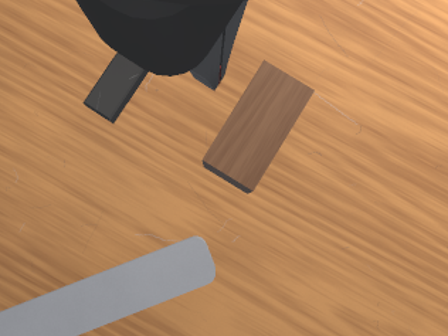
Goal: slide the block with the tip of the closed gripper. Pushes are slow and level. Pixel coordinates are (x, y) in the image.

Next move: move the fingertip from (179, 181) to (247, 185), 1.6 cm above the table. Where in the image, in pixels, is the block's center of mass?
(254, 131)

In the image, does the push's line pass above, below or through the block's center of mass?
Below it

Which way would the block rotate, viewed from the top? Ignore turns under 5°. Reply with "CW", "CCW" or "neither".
CCW
